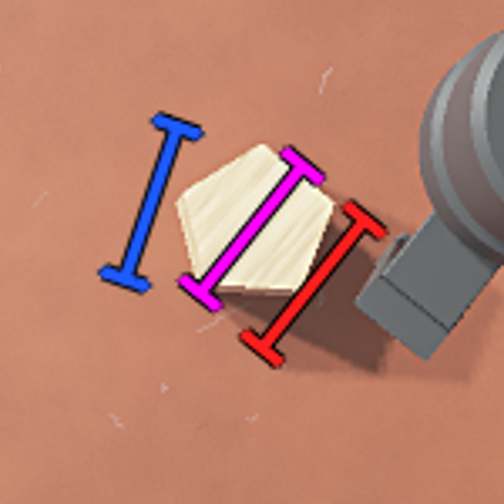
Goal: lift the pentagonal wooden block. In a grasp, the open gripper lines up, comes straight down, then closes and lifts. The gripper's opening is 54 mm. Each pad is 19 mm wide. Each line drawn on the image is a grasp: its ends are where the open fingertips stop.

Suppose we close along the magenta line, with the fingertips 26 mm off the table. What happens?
It's held firmly, and lifts cleanly.
